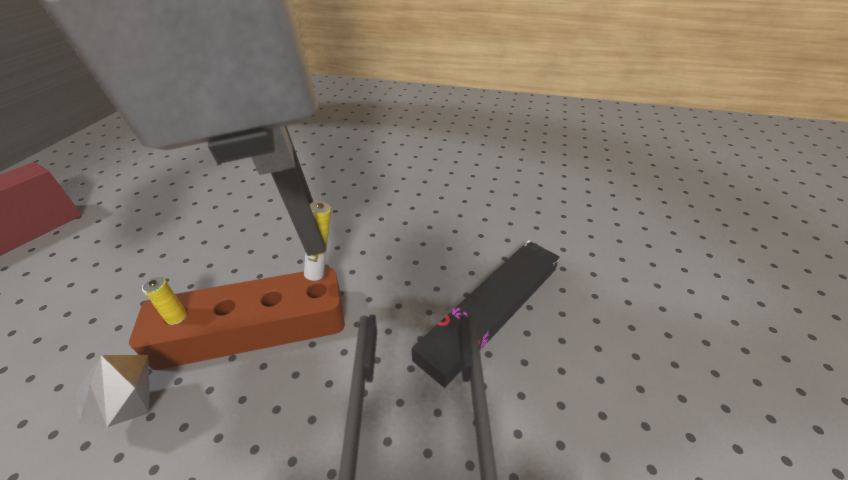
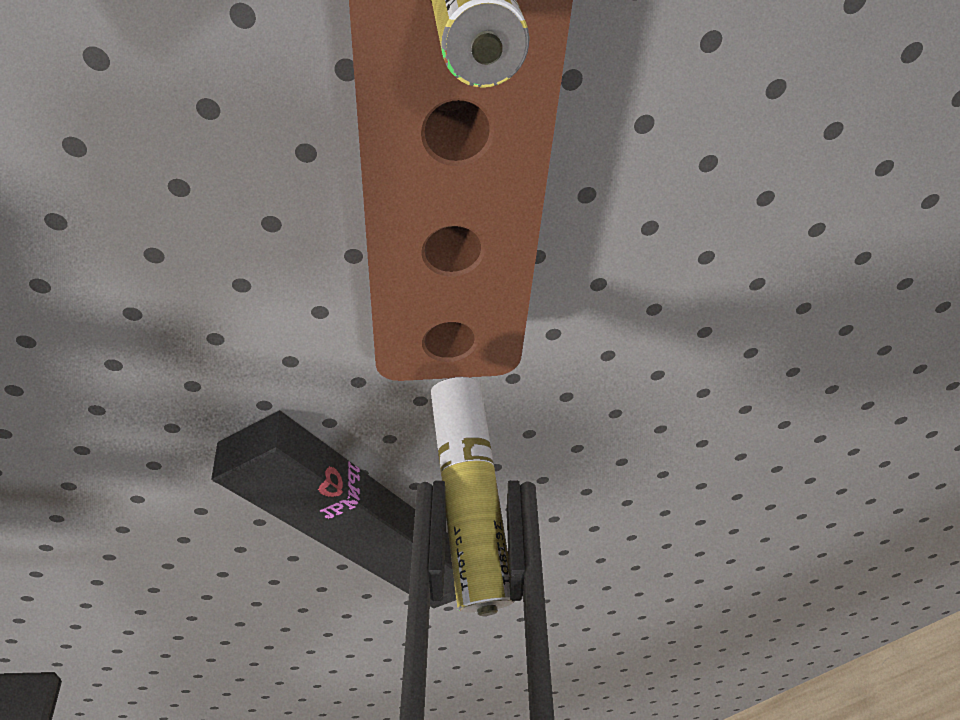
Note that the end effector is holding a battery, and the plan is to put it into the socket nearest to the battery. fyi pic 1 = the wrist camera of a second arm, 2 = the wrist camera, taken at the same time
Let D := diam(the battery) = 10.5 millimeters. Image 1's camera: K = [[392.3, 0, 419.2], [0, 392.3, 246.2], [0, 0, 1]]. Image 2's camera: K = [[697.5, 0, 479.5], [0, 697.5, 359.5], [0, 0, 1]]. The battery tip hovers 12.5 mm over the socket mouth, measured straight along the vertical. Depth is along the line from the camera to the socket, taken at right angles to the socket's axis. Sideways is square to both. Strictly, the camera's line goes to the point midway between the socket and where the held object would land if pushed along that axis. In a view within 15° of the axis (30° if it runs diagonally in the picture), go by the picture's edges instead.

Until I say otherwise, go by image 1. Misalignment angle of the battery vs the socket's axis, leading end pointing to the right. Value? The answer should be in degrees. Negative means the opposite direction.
-14.9

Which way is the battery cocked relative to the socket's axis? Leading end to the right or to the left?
Left

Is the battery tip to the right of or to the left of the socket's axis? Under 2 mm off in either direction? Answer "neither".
neither
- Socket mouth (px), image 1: (316, 289)
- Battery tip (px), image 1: (313, 274)
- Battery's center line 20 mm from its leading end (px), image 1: (316, 245)
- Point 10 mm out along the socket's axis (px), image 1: (313, 277)
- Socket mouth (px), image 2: (449, 342)
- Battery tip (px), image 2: (455, 387)
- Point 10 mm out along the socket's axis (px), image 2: (454, 375)
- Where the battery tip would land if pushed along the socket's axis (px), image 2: (450, 345)
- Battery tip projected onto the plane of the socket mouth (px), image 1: (318, 289)
